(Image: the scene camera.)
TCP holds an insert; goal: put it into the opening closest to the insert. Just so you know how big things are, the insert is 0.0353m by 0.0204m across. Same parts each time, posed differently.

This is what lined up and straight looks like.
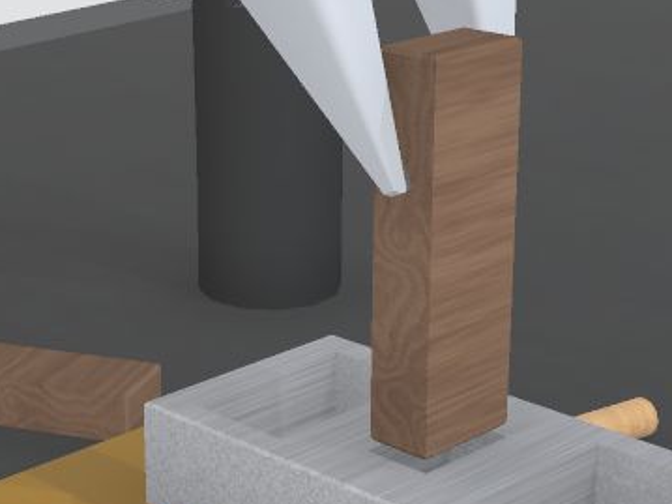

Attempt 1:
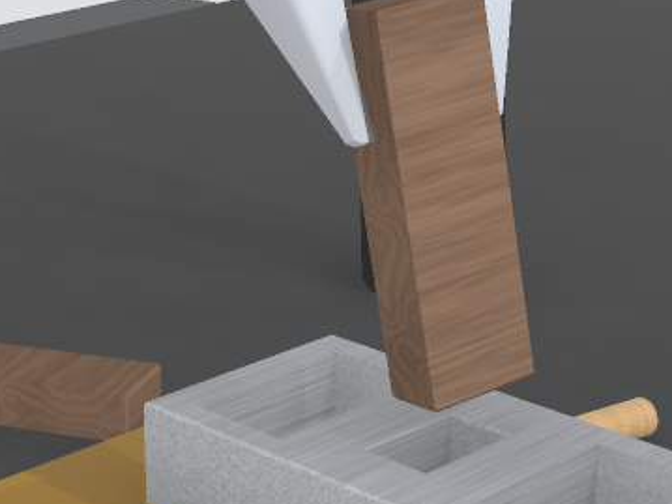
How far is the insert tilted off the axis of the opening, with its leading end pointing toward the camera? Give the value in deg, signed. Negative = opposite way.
2
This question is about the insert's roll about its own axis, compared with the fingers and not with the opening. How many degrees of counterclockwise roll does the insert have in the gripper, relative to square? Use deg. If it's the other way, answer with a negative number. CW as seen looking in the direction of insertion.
0
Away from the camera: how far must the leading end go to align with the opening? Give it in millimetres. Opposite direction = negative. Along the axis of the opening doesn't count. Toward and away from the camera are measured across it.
-8
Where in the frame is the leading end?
[463, 388]
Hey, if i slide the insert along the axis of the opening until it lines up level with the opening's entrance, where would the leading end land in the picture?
[462, 431]
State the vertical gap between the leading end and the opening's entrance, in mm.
13 mm

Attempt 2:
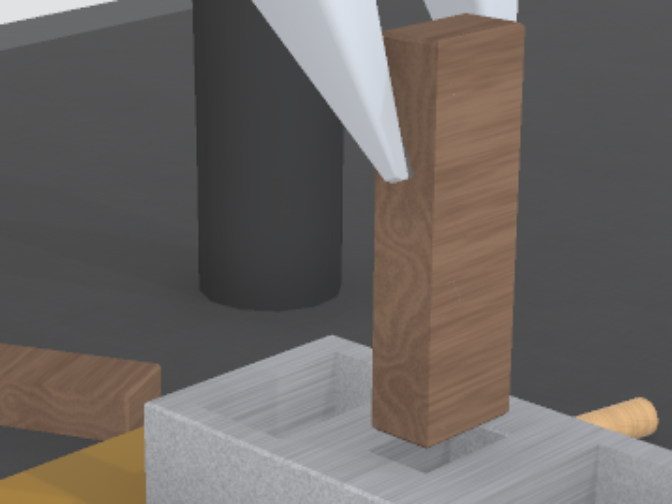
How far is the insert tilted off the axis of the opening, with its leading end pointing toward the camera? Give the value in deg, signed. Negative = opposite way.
0
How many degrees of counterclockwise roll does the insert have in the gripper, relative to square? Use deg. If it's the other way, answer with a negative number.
0
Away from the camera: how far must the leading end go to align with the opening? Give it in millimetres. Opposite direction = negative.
2
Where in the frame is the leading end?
[440, 422]
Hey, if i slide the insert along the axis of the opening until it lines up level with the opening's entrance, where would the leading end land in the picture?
[439, 444]
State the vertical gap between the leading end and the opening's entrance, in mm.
7 mm

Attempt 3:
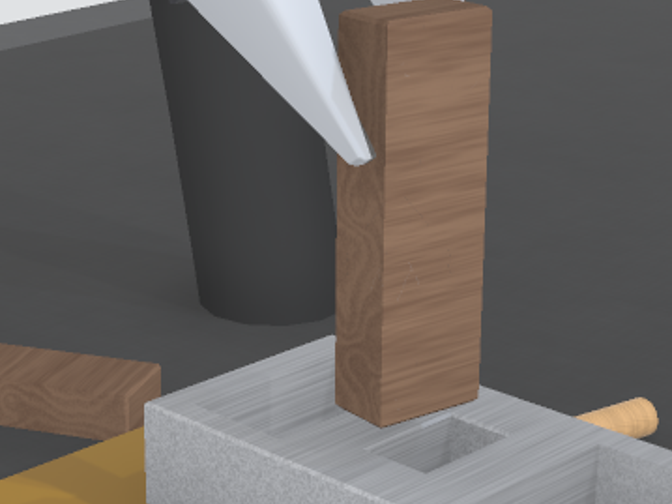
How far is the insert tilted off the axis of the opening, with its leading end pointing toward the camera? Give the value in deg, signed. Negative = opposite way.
0
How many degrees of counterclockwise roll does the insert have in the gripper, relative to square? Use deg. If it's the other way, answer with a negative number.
-11
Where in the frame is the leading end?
[406, 404]
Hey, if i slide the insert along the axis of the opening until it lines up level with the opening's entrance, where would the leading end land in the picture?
[405, 441]
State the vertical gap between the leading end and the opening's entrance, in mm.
11 mm

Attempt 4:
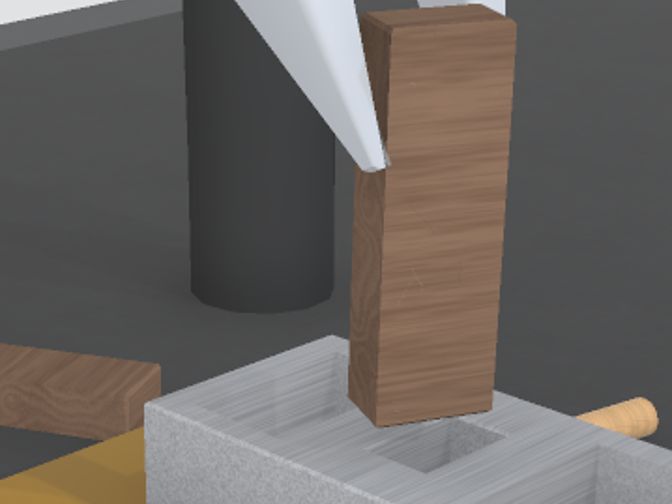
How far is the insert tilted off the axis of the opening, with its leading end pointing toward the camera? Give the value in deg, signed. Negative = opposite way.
-3
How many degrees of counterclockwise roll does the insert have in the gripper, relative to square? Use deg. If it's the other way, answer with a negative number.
-25
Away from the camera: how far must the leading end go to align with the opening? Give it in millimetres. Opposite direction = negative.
0
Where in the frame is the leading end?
[419, 406]
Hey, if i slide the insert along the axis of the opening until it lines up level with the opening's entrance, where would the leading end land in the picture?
[418, 440]
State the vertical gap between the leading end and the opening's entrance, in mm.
10 mm

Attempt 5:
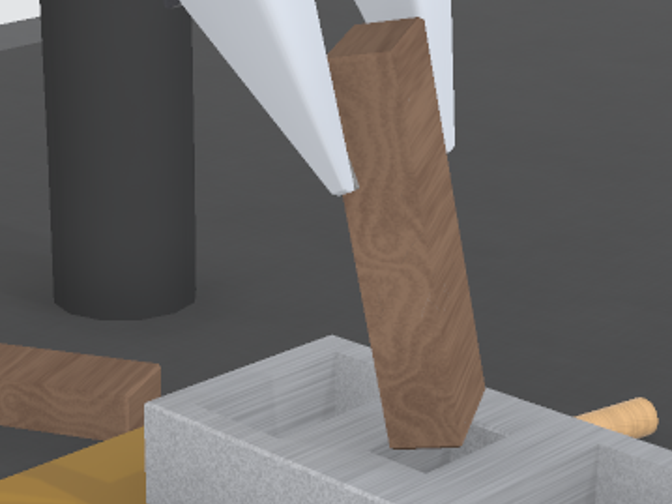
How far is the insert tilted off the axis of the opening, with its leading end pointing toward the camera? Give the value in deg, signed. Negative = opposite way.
-2
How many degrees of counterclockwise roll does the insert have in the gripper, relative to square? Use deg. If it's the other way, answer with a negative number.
19
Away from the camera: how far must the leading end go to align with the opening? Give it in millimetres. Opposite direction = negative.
0
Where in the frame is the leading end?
[439, 421]
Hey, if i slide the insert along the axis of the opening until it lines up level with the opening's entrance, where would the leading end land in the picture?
[438, 441]
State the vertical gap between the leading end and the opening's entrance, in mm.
6 mm

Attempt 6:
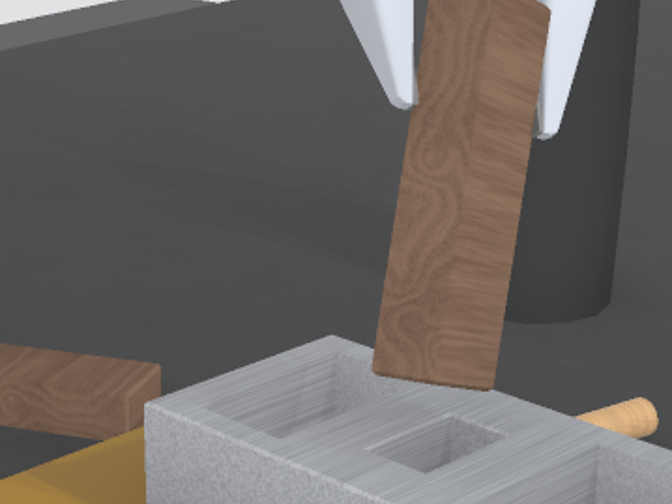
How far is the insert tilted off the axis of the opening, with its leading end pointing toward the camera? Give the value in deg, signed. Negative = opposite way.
21
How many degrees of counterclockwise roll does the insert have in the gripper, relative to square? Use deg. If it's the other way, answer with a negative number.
31
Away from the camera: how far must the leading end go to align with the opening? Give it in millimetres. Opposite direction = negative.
-4
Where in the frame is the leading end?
[432, 383]
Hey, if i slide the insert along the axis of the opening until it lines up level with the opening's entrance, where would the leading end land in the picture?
[430, 435]
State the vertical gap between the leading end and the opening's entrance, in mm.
16 mm

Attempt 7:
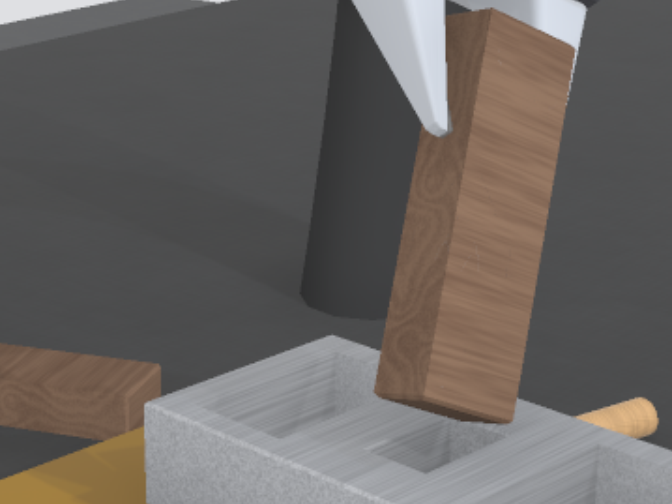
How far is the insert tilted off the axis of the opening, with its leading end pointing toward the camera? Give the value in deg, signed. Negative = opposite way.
29
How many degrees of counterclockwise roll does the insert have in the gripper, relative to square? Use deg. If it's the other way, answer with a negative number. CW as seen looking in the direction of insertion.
0
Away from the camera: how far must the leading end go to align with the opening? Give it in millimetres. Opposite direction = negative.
2
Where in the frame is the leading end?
[442, 411]
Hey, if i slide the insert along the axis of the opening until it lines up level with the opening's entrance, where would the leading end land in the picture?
[441, 444]
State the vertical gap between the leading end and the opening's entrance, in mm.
10 mm
